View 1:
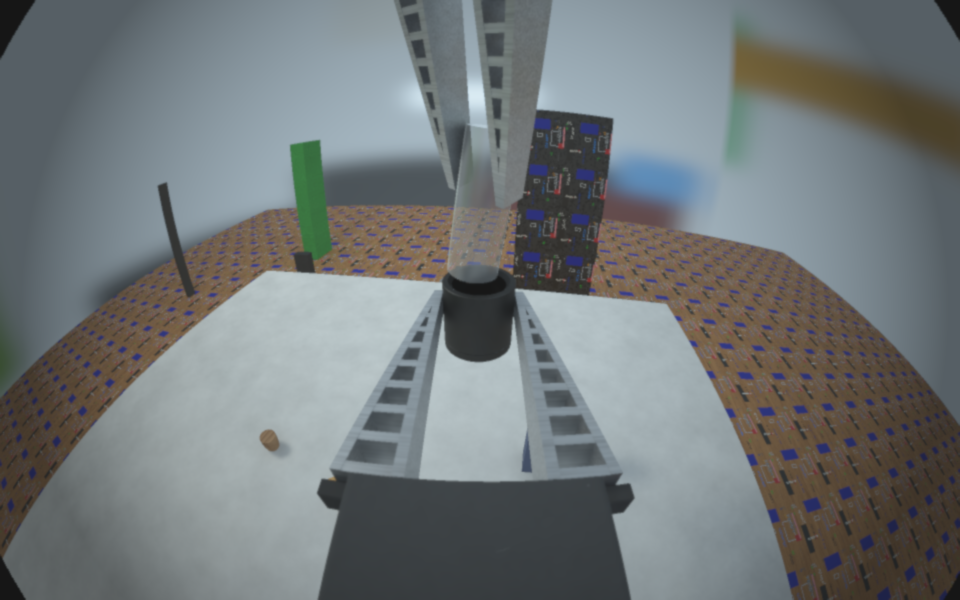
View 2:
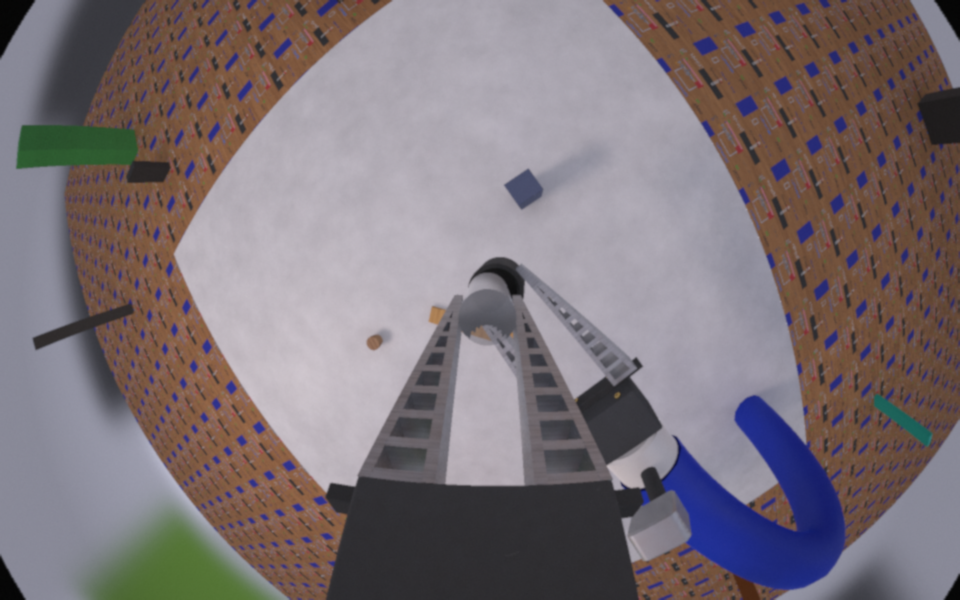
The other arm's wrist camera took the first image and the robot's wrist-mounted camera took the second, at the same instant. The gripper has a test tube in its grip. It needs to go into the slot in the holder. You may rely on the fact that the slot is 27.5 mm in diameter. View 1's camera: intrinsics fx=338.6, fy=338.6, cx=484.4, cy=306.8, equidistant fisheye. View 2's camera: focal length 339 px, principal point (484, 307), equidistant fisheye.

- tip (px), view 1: (472, 271)
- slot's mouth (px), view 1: (479, 279)
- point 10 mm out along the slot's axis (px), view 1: (479, 261)
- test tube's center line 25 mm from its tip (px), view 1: (479, 225)
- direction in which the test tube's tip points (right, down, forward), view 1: [-0.15, 0.82, 0.55]
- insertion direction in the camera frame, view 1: [-0.03, 0.85, 0.53]
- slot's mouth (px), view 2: (495, 291)
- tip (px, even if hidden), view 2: (487, 292)
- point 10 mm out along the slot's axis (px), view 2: (494, 295)
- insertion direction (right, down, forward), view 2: [0.13, -0.26, 0.96]
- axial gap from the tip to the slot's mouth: 3 mm
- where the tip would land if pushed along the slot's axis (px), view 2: (488, 291)
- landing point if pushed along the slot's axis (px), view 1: (472, 276)
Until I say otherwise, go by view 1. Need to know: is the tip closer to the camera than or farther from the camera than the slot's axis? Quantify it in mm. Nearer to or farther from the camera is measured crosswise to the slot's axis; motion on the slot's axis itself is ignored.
3 mm farther
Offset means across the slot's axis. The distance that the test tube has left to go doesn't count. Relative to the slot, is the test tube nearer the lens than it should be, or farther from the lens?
Farther
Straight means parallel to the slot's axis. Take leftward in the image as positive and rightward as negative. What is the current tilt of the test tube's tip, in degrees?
7°
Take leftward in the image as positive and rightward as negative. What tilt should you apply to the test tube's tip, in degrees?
-7°
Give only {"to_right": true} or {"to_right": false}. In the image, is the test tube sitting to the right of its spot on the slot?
{"to_right": false}
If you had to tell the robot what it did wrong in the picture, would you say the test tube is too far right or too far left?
I'd say it's too far left.
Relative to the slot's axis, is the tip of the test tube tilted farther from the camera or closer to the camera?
farther
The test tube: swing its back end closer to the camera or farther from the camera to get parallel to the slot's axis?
farther
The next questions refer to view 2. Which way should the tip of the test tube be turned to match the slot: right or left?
Right
